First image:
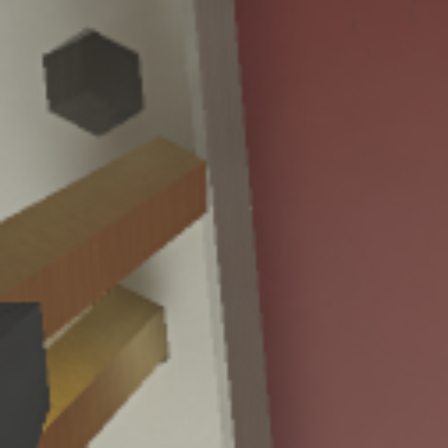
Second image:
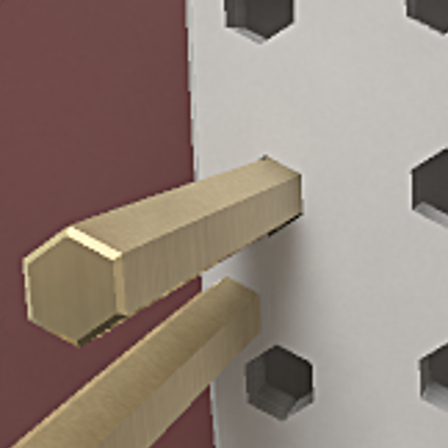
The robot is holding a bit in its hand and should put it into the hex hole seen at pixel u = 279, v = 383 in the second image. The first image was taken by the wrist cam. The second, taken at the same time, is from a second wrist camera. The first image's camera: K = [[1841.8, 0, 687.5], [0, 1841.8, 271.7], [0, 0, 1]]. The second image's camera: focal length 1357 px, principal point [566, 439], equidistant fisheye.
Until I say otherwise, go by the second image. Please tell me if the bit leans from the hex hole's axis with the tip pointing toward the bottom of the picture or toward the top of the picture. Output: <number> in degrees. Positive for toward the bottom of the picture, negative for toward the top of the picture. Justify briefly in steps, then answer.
Tip at [230, 311]
50 mm back along its center line: [92, 438]
If it were straight, that would be at [108, 406]
The difference has a component of 32.8 px toward the bottom of the picture
At about 10.05 px/mm, that's 32.8 / 10.05 = 3.3 mm
Its rear end leans asin(3.3 / 50) = 4° that way, so its tip points toward the top of the picture
Final answer: -4

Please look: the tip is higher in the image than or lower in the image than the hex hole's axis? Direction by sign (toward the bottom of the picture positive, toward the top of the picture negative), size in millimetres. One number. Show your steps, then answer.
Tip at [230, 311], hex hole at [279, 383]
Gap along the axis ≈ 0.4 mm
Pushed straight in, it lands at [231, 310]
Its miss has a component of 73.0 px toward the top of the picture
Scale that way ≈ 7.44 px/mm
Offset = 73.0 / 7.44 = 9.8 mm
Final answer: -9.8

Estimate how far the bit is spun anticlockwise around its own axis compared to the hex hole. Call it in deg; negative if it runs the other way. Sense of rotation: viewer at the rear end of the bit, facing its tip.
-1
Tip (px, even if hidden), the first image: [164, 185]
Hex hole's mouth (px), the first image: [93, 82]
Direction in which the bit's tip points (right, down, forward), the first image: [-0.04, -0.20, 0.98]
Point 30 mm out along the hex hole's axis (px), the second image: [225, 445]
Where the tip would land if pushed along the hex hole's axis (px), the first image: [165, 184]

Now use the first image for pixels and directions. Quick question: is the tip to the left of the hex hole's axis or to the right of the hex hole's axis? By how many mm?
6.0 mm right
